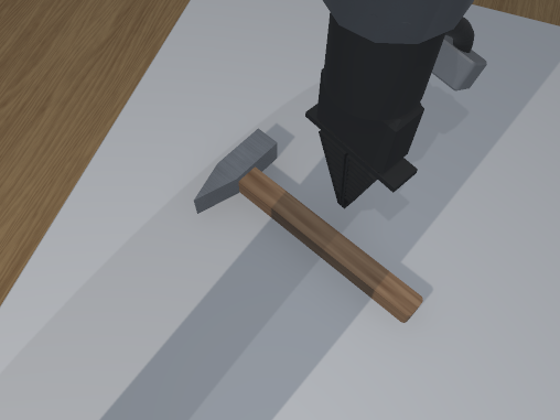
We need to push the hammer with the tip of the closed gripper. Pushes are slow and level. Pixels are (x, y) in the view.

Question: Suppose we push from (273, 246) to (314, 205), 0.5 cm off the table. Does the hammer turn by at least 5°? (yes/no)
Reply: yes
